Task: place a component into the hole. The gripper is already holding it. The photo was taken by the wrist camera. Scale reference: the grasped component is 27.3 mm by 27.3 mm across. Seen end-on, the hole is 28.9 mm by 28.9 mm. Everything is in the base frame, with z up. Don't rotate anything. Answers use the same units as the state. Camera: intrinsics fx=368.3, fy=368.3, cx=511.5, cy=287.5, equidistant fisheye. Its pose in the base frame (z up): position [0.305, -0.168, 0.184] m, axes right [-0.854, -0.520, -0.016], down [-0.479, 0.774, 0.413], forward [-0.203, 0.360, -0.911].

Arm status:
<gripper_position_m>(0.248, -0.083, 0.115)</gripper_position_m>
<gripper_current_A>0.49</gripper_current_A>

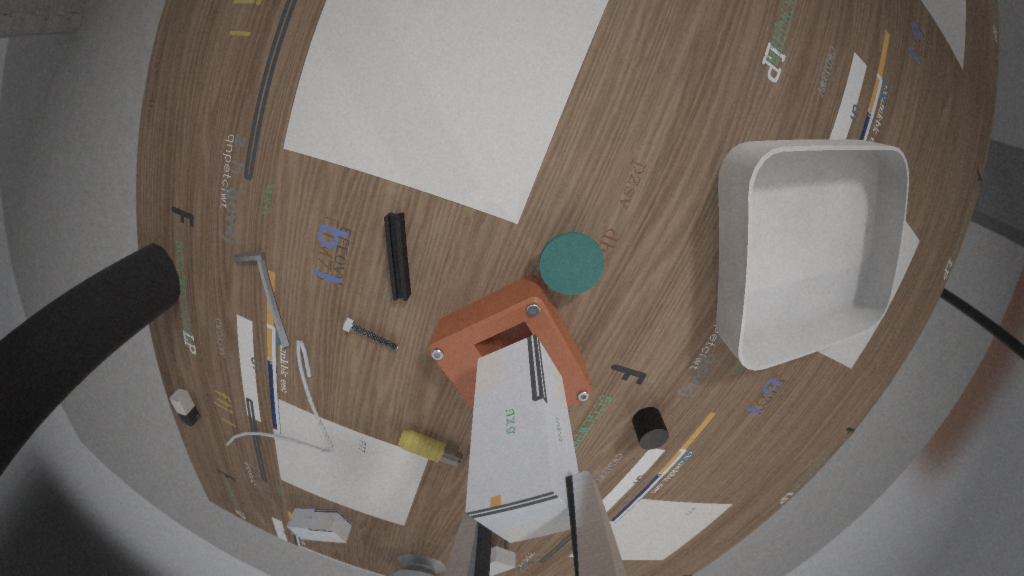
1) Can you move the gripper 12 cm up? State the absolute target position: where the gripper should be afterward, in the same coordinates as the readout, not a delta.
(0.248, -0.083, 0.235)
